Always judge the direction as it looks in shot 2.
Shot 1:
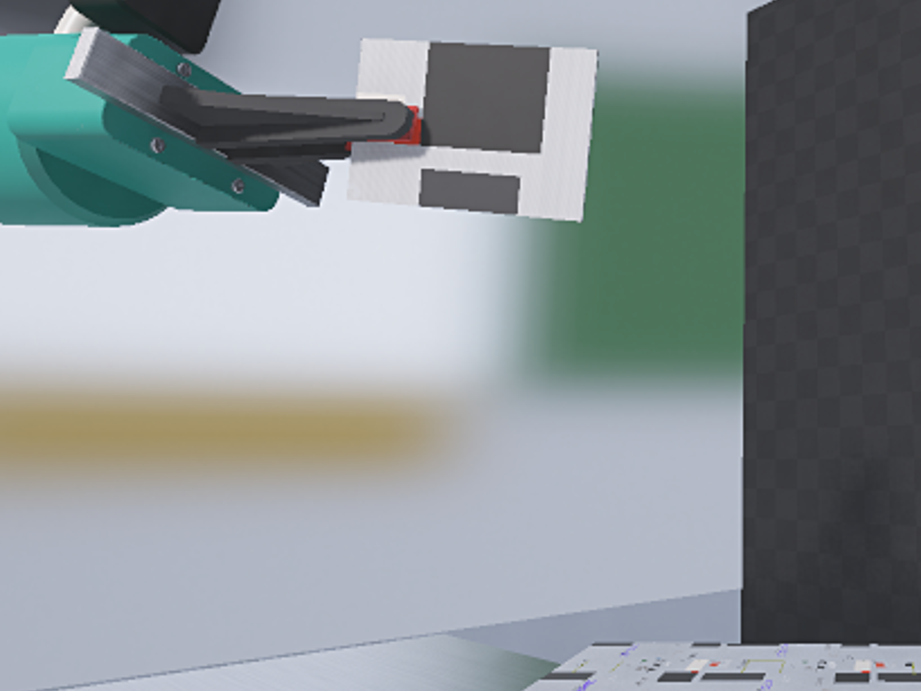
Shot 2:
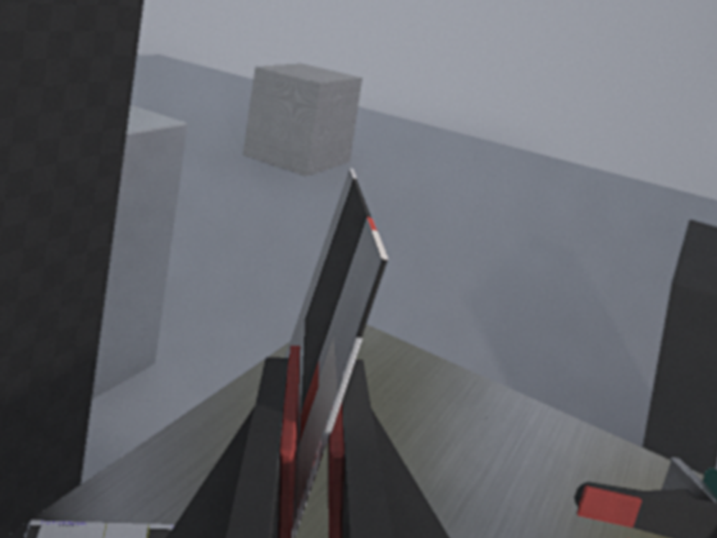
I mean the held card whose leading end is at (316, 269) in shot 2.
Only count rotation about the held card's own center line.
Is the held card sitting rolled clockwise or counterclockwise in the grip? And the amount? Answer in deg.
18 degrees clockwise
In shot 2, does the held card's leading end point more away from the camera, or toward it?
away
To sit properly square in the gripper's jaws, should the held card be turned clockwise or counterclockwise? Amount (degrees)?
18 degrees counterclockwise
